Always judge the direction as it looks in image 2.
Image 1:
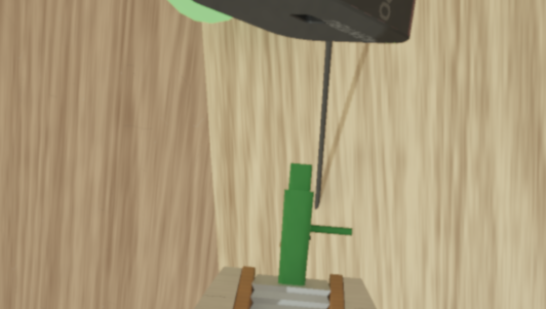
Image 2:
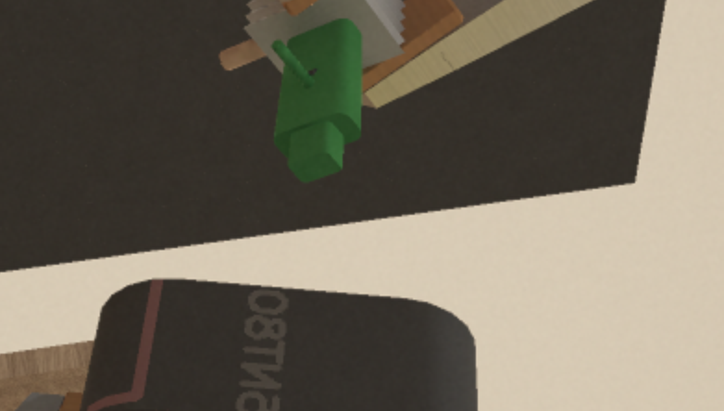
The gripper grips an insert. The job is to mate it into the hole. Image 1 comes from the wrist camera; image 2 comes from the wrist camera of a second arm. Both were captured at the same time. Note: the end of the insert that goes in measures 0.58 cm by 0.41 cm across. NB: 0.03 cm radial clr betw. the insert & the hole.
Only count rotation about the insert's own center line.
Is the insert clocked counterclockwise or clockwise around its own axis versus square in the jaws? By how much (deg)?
0 deg

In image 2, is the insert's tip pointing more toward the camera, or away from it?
toward
